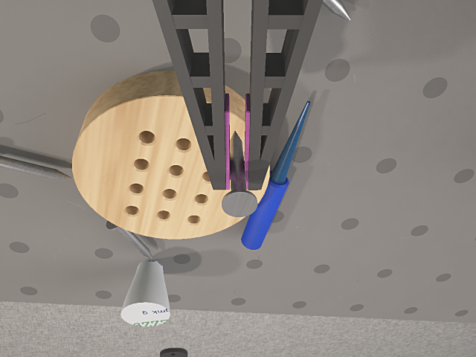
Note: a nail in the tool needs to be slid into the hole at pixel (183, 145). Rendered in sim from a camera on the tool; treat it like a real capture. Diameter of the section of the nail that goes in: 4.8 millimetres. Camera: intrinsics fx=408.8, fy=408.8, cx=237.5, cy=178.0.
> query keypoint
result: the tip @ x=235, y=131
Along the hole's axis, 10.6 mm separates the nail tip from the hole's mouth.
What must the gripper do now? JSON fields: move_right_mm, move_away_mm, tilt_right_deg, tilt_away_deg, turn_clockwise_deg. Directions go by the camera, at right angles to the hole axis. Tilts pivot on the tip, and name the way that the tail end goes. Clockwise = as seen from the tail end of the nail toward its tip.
{"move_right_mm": -19.5, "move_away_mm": 14.2, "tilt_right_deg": 2, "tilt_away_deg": 2, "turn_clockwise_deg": 0}

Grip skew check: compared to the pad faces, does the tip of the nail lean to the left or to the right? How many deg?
2.4° left
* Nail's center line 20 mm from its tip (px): x=237, y=167
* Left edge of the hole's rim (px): x=175, y=145
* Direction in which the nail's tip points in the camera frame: [-0.04, -0.66, 0.75]
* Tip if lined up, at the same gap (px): x=182, y=163
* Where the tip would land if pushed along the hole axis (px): x=233, y=114
